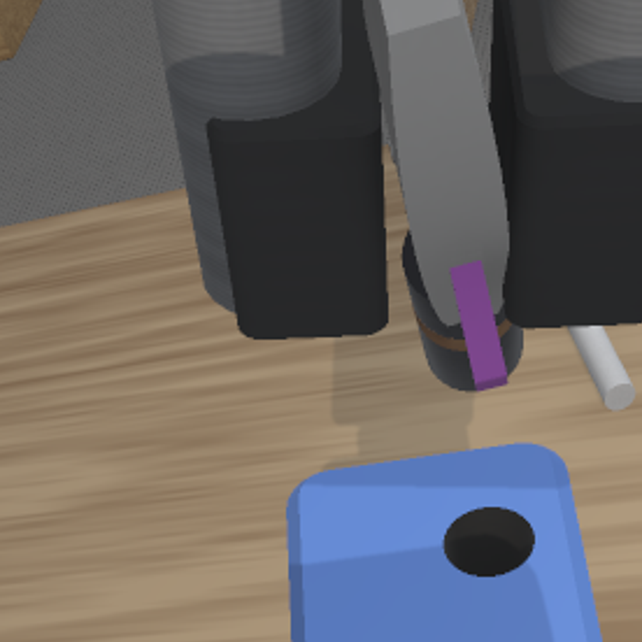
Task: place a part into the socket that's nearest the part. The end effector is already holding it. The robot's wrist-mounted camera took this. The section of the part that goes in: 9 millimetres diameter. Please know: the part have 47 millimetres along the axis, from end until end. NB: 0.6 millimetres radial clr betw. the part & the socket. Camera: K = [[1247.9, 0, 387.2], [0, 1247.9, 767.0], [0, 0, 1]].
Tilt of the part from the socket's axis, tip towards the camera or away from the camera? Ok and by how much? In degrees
Away, 23°
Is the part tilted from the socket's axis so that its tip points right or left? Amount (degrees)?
Right, 2°
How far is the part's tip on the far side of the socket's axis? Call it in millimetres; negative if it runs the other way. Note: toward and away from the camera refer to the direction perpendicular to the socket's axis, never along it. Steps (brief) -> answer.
Tip at [474, 346], socket at [488, 541]
Gap along the axis ≈ 29.1 mm
Pushed straight in, it lands at [491, 555]
Its miss has a component of 14.6 px towards the camera
Scale that way ≈ 6.85 px/mm
Offset = 14.6 / 6.85 = 2.1 mm
So: -2.1
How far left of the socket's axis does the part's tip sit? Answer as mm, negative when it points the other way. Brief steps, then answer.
Tip at [474, 346], socket at [488, 541]
Gap along the axis ≈ 29.1 mm
Pushed straight in, it lands at [491, 555]
Its miss has a component of 1.2 px right
Scale that way ≈ 8.99 px/mm
Offset = 1.2 / 8.99 = 0.1 mm
So: -0.1
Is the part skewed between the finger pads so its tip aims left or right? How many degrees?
Right, 7°
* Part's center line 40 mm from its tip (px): [422, 40]
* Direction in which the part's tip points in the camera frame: [0.15, 0.13, 0.98]
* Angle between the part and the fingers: 25°
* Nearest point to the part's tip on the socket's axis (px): [471, 331]
